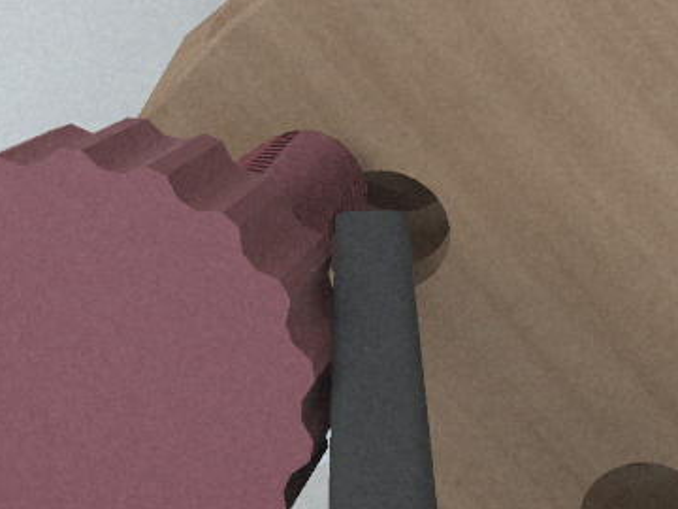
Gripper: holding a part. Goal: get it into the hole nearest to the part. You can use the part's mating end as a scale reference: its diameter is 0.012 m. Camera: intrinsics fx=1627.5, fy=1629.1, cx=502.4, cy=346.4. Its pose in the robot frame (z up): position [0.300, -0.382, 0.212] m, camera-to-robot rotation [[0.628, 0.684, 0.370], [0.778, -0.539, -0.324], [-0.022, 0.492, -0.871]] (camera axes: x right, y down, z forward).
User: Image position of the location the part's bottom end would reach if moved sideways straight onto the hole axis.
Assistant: [381, 239]
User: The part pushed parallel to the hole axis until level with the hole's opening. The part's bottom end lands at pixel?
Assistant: [309, 183]
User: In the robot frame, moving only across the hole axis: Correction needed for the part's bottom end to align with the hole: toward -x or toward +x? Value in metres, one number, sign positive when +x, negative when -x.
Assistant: 0.0083
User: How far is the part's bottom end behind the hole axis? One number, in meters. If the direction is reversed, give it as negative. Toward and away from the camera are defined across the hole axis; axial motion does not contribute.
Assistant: -0.0031
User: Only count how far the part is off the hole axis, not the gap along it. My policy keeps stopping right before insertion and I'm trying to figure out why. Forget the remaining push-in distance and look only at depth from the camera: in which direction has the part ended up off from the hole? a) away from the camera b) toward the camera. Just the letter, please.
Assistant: b
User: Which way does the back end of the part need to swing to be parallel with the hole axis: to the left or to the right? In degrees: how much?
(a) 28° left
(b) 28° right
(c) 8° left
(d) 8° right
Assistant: d
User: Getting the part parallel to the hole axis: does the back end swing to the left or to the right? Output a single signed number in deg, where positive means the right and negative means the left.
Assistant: 8
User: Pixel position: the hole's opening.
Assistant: [382, 232]
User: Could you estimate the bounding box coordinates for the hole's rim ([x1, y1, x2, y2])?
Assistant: [315, 170, 450, 292]
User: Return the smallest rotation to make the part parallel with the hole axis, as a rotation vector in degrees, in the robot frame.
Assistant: [4, 13, 0]
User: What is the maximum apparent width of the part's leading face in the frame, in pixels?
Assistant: 123 px
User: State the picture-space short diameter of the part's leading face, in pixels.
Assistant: 115 px
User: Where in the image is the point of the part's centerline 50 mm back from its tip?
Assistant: [137, 337]
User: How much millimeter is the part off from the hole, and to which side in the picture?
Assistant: 8.0 mm to the left
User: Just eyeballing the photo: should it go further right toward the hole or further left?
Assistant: It should go further right.
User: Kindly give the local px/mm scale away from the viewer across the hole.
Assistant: 9.3
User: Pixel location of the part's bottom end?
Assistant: [307, 189]
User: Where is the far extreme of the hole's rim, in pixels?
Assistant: [367, 290]
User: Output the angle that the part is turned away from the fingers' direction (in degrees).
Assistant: 44°
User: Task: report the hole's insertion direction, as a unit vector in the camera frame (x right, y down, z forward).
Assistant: [0.02, -0.49, 0.87]
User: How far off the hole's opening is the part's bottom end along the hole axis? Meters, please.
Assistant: 0.0014 m
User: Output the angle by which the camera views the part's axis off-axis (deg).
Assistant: 17°
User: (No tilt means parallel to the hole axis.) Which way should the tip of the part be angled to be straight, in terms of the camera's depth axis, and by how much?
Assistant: Toward the camera, 11°
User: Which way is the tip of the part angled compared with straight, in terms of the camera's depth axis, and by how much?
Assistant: Away from the camera, 11°
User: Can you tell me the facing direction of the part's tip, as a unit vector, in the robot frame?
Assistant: [0.22, -0.07, -0.97]
